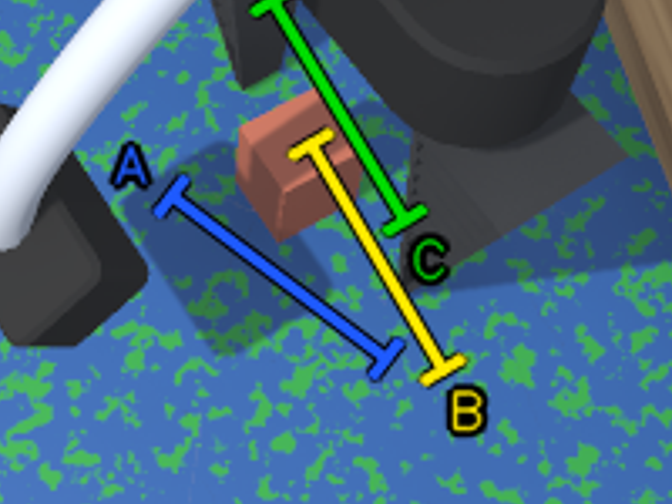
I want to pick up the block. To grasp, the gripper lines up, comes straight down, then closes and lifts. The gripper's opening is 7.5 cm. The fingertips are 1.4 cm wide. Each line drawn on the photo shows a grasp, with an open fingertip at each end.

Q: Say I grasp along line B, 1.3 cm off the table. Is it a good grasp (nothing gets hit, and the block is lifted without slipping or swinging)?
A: No.
